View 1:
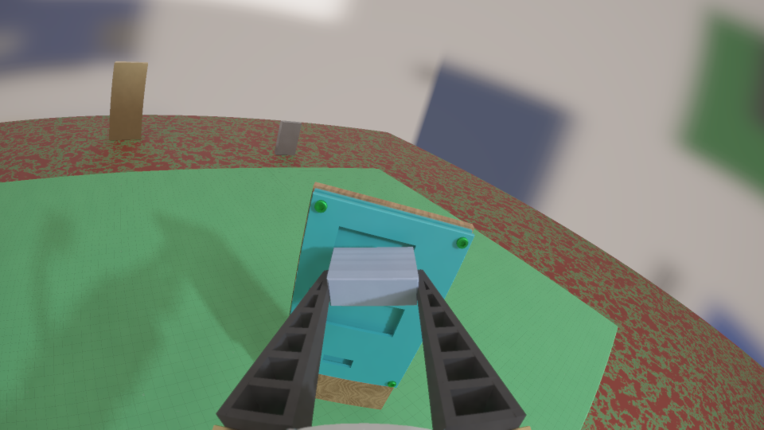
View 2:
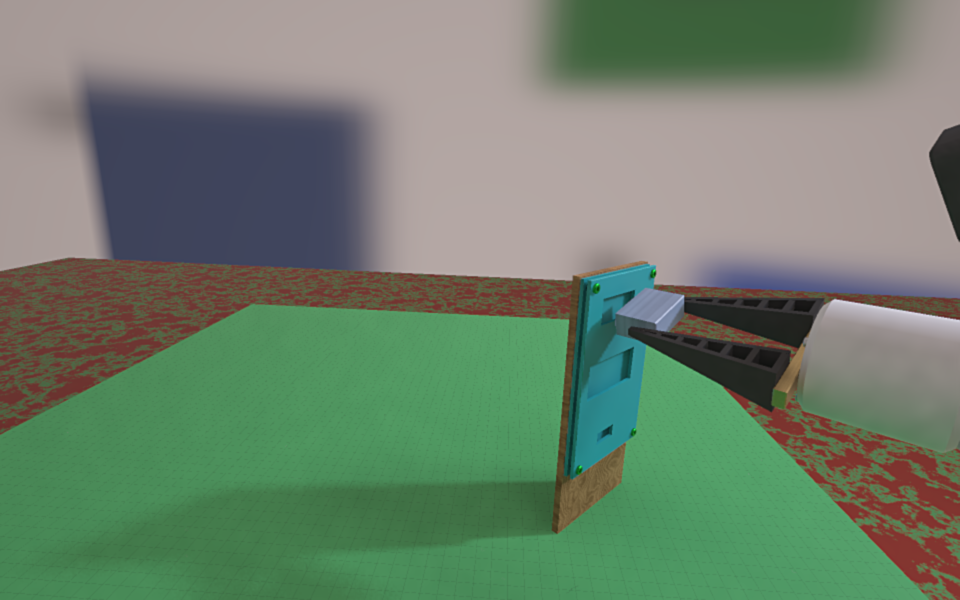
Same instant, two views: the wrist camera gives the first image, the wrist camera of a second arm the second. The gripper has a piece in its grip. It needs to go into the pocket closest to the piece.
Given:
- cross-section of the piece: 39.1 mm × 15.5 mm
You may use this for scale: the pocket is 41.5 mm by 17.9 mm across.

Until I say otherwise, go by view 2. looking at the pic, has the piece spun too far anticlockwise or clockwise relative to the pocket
anticlockwise
